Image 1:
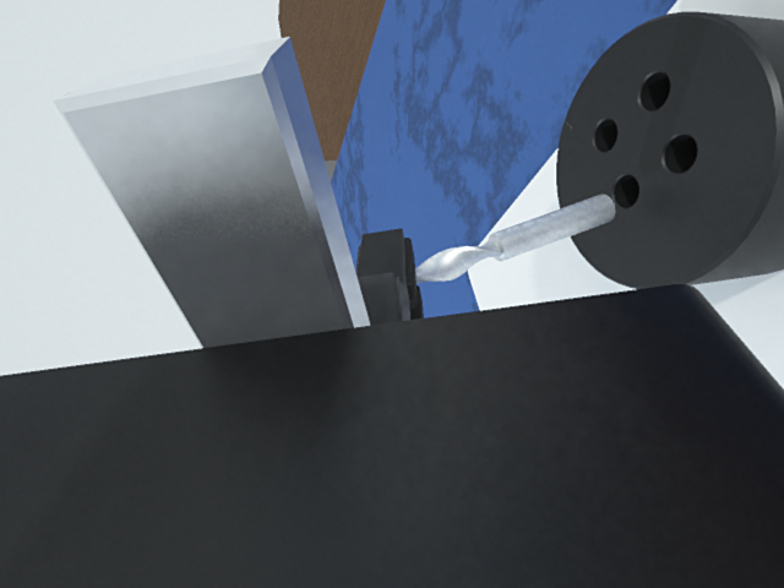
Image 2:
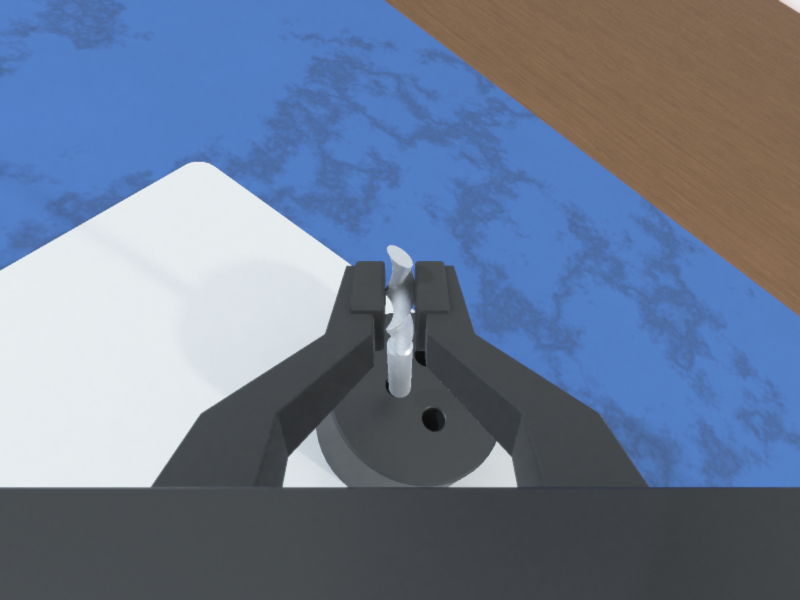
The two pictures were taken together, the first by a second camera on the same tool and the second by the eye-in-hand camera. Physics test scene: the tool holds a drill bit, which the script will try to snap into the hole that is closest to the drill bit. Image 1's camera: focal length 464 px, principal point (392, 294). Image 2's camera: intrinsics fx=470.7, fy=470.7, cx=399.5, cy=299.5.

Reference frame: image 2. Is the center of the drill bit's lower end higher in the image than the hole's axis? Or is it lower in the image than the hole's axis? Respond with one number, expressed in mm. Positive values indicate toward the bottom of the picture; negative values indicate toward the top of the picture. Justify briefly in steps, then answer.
Leading end at (399, 388), hole at (397, 385)
Gap along the axis ≈ 9.4 mm
Pushed straight in, it lands at (392, 398)
Its miss has a component of 13.3 px toward the bottom of the picture
Scale that way ≈ 2.64 px/mm
Offset = 13.3 / 2.64 = 5.0 mm
So: 5.0
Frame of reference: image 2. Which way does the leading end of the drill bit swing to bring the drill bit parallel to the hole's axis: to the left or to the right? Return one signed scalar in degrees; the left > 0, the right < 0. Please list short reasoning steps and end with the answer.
Leading end at (399, 388)
50 mm back along its center line: (399, 312)
If it were straight, that would be at (452, 313)
The difference has a component of 50.8 px to the left
At about 3.86 px/mm, that's 50.8 / 3.86 = 13.2 mm
Its back end leans asin(13.2 / 50) = 15° that way, so its leading end points to the right
So: 15
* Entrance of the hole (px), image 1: (625, 191)
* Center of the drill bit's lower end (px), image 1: (607, 207)
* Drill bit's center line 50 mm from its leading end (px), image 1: (428, 272)
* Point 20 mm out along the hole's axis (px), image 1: (562, 195)
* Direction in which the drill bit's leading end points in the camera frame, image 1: [0.93, -0.34, 0.16]
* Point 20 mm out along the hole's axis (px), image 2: (413, 362)
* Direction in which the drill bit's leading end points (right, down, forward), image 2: [0.00, 0.54, 0.84]
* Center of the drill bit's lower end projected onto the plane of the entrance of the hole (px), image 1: (636, 205)
